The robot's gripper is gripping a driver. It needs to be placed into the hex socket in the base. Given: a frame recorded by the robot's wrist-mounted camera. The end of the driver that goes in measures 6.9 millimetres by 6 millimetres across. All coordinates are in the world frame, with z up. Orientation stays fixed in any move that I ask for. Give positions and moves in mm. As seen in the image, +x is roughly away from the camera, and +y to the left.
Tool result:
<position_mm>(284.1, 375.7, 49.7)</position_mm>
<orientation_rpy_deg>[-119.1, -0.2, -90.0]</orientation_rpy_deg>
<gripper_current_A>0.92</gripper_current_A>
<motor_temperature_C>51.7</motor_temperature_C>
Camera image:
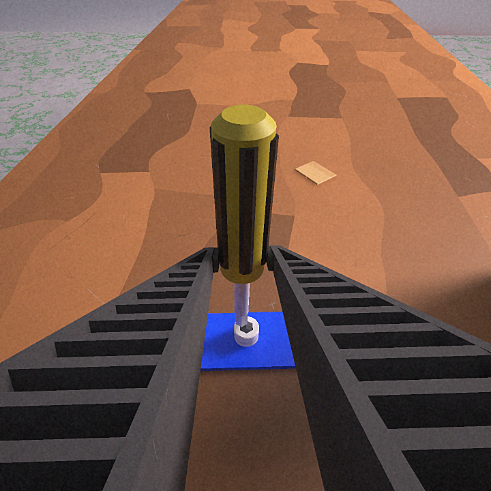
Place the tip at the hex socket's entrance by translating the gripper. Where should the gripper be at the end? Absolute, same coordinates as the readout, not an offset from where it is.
(282.7, 373.2, 46.6)
